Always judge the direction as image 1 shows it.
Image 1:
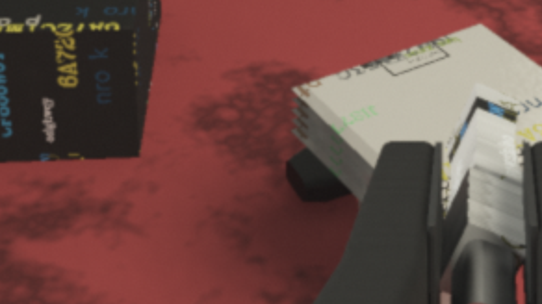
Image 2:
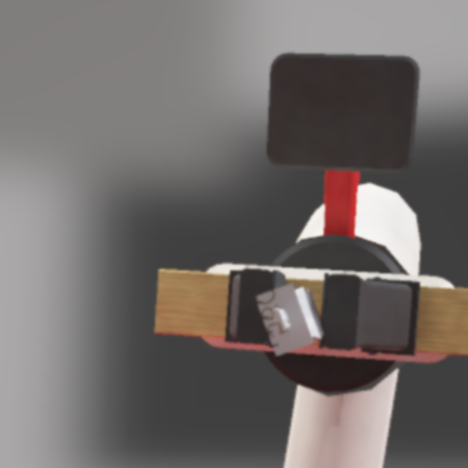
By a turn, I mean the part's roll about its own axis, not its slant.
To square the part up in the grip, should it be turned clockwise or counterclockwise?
counterclockwise
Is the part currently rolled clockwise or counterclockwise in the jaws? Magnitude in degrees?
clockwise, 24°
